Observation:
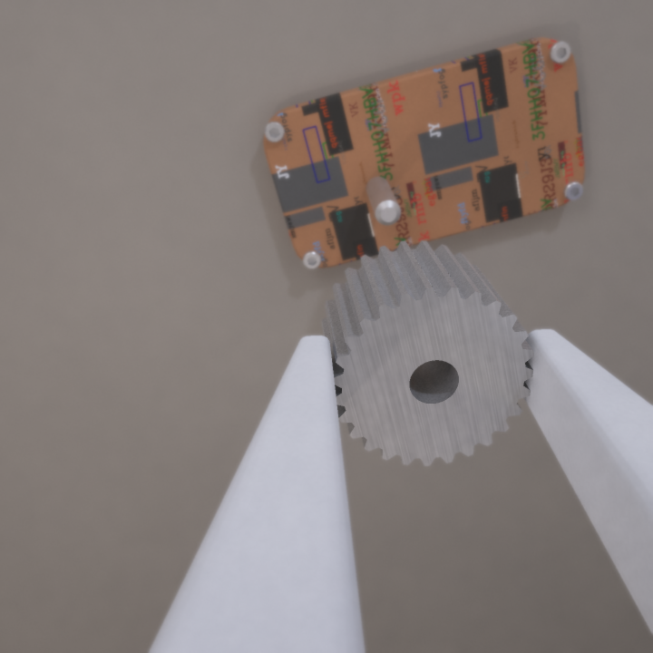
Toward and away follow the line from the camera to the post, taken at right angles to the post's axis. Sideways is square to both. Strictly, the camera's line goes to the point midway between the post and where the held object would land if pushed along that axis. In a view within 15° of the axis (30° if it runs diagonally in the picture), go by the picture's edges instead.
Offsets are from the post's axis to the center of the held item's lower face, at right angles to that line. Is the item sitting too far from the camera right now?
No
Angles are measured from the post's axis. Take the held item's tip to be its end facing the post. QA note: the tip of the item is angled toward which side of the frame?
Left
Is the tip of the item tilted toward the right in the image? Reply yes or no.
no
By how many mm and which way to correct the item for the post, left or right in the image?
5.1 mm right
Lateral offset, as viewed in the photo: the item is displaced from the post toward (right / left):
Left
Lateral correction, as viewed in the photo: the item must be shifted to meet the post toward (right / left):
Right
